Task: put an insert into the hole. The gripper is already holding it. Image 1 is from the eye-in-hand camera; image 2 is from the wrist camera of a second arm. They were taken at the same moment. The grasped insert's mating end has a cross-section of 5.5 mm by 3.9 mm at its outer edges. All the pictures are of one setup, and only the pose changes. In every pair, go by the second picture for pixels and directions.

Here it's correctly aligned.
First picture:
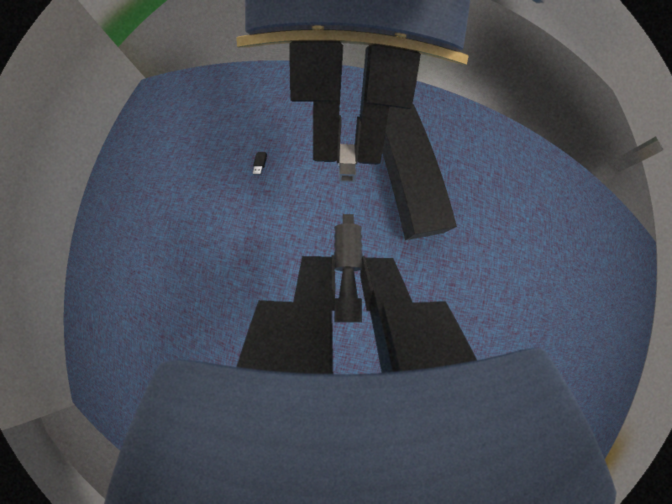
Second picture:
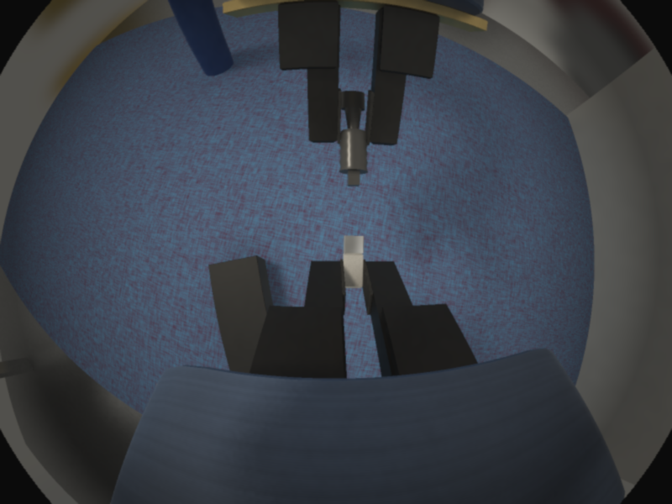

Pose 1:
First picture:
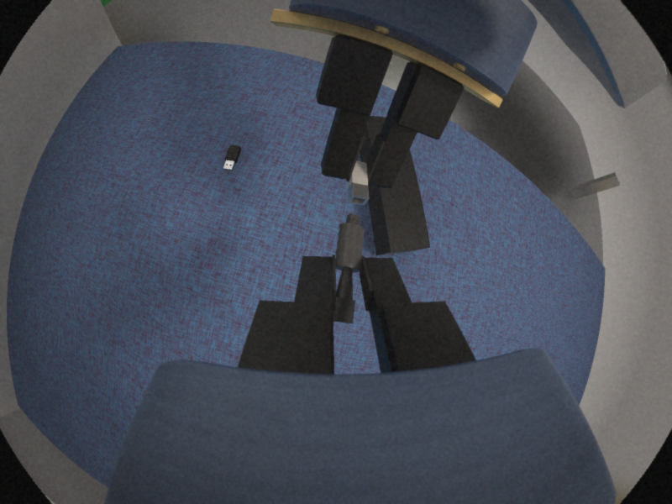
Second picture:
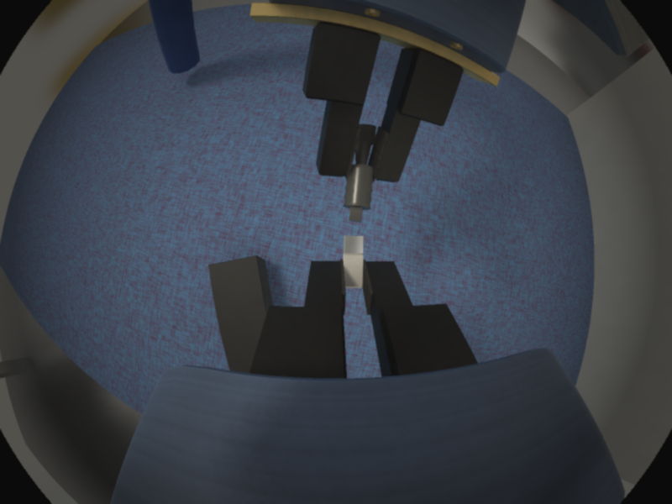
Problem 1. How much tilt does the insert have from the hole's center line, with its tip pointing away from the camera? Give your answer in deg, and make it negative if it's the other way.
-4

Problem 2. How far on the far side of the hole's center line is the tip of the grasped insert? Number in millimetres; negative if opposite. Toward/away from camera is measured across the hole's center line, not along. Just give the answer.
4.0
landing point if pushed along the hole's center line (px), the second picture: (355, 235)
